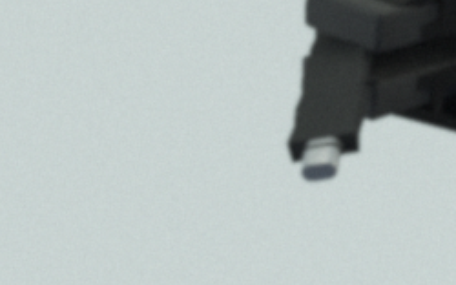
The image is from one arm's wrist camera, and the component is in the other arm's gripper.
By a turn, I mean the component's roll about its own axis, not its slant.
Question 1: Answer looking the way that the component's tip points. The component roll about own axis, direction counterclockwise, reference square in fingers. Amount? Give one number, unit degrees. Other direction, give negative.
-17
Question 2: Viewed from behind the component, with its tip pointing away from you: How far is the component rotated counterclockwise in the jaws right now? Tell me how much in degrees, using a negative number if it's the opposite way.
-17
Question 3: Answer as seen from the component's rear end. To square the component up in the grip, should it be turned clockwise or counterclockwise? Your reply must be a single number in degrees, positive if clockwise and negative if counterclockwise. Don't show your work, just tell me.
-17
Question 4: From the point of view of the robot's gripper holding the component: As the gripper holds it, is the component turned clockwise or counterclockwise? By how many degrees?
clockwise, 17 degrees
